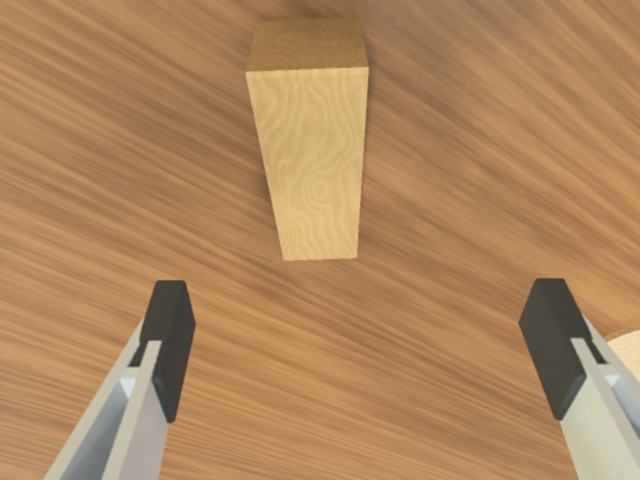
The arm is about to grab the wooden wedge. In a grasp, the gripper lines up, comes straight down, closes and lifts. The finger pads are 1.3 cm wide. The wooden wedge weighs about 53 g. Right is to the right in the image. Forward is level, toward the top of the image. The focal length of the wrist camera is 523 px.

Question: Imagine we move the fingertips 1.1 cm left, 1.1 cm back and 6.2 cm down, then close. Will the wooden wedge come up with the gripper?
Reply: No.

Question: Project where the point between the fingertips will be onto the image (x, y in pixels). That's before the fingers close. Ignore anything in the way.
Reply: (312, 187)

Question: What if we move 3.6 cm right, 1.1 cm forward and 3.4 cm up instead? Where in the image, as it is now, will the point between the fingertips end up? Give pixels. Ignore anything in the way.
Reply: (583, 405)

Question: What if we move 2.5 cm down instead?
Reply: (353, 234)
